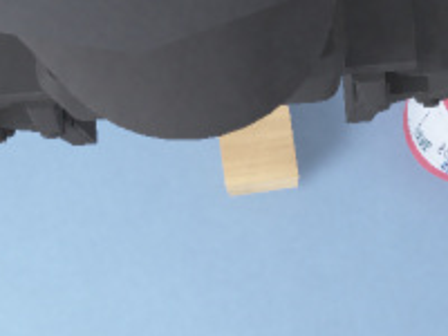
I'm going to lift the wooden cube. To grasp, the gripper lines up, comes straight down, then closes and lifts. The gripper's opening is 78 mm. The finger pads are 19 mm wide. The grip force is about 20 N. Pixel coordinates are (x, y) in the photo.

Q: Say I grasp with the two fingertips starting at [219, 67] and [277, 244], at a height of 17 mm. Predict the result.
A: It's held firmly, and lifts cleanly.
